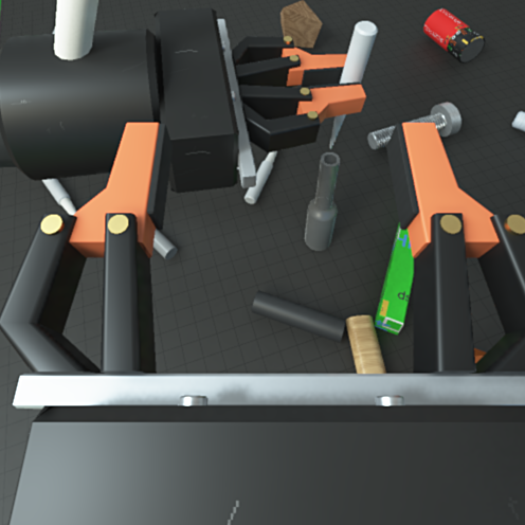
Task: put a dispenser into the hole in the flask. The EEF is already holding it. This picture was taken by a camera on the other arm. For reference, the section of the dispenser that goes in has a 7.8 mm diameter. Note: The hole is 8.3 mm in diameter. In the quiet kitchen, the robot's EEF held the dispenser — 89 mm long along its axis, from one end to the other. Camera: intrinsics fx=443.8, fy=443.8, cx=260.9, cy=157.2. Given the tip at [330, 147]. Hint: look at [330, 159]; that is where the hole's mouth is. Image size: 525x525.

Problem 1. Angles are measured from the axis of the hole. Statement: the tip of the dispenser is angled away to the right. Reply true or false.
false
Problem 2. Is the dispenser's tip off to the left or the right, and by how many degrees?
The left, 5°
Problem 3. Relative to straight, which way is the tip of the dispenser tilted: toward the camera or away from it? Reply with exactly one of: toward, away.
away
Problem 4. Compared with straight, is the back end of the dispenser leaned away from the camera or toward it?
Toward the camera
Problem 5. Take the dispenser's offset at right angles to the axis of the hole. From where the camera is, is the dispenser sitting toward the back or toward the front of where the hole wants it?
back
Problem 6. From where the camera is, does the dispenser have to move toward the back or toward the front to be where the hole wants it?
front
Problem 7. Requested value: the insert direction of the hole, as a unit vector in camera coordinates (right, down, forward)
[0.02, 0.65, 0.76]
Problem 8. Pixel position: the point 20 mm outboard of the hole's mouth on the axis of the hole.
[333, 137]
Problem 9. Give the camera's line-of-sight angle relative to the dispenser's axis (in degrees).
40 degrees
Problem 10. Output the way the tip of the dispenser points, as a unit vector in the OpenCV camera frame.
[-0.06, 0.60, 0.80]
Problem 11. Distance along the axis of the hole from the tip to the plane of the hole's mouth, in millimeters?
8.1 mm
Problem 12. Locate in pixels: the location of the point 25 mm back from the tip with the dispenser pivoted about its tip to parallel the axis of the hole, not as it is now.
[335, 118]
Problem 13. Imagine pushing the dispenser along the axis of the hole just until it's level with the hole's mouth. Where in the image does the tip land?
[329, 156]
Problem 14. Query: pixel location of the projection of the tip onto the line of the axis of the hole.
[331, 150]
